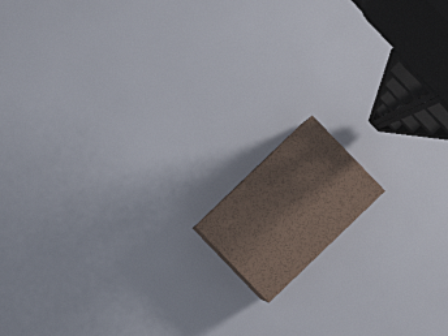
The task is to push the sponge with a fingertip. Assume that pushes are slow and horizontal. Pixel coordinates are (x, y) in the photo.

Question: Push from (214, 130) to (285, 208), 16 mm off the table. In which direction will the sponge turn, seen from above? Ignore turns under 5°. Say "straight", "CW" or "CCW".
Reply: straight
